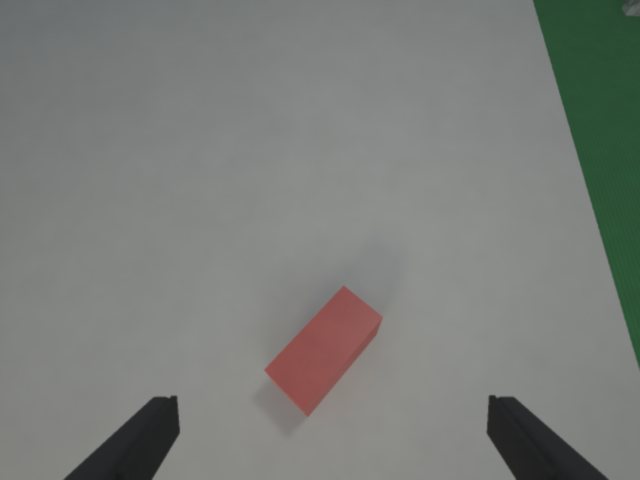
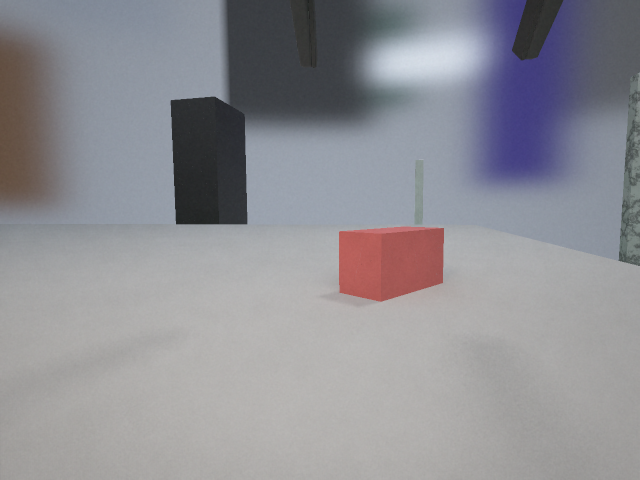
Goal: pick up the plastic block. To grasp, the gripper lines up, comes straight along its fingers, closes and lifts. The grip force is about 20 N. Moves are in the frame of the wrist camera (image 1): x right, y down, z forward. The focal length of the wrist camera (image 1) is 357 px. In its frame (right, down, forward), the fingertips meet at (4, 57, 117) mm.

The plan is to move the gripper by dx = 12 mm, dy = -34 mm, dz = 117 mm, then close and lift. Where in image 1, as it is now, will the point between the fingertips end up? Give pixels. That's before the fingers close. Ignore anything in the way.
(344, 275)

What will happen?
The fingers miss it, and close on air.
